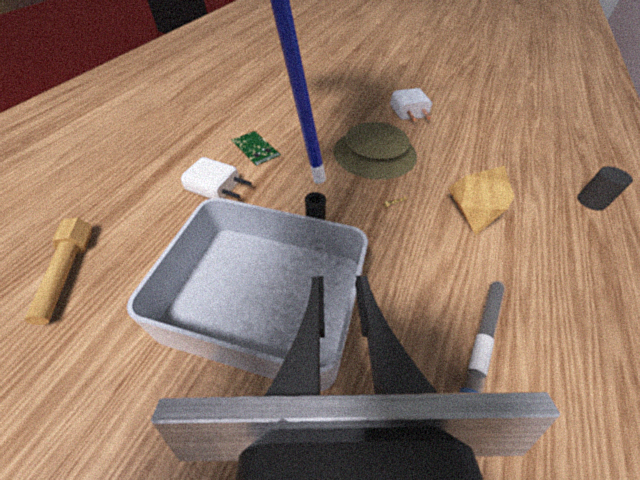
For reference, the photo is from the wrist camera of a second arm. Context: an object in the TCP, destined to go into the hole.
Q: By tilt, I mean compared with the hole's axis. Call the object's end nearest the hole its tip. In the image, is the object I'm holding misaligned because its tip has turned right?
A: Yes

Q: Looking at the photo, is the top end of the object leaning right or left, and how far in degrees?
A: Left, 10°

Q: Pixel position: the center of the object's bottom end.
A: (320, 180)

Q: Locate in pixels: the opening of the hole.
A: (315, 199)

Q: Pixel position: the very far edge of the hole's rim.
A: (315, 195)

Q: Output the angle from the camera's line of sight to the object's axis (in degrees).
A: 52°

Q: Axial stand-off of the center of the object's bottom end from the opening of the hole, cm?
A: 1.7 cm

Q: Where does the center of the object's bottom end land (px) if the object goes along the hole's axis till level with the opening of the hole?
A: (319, 199)
